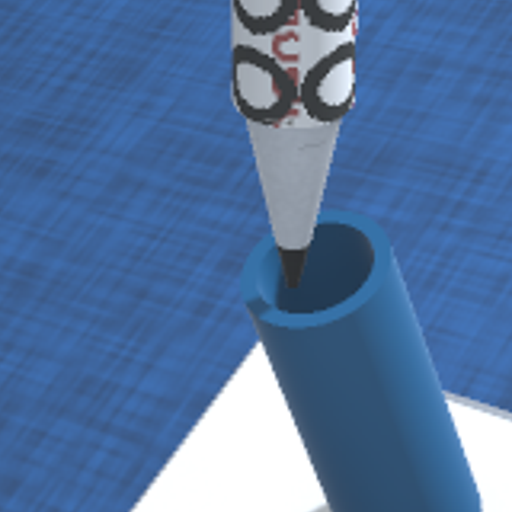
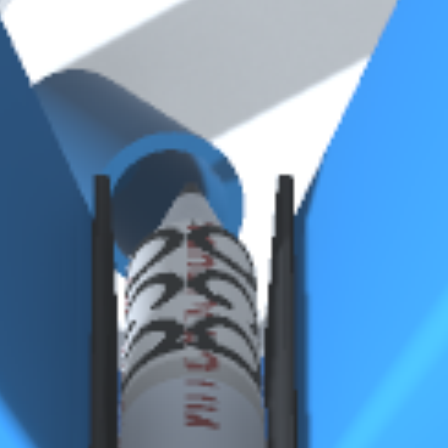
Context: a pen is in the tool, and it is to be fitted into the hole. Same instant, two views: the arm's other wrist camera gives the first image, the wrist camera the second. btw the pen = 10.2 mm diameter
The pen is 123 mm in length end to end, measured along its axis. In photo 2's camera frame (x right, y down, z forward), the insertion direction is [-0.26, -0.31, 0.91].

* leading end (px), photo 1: (292,285)
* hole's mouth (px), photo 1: (315,267)
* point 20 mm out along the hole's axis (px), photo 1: (250,97)
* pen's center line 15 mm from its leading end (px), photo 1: (293,133)
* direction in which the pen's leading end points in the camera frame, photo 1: [0.00, 0.93, 0.36]
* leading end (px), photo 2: (190,188)
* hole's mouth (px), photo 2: (167,210)
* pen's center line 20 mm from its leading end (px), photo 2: (191,287)
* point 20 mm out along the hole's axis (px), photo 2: (237,264)
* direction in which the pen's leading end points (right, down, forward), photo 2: [0.01, -0.50, 0.87]
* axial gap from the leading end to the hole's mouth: 0.3 mm
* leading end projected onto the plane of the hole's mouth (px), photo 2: (189,187)
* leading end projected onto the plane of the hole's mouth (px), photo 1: (294,287)

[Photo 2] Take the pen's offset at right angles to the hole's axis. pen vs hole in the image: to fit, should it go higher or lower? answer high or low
low

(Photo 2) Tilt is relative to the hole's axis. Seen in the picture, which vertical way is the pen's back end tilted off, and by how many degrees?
Down, 11.0°

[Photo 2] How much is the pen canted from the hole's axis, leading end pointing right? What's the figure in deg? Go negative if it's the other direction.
15.8

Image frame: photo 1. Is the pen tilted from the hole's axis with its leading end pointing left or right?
left

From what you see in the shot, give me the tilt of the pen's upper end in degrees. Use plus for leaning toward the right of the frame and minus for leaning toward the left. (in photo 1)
18.2°

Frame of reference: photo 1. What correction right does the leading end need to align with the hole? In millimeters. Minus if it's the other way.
2.4

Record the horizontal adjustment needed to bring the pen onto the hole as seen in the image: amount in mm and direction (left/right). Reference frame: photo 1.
2.4 mm right
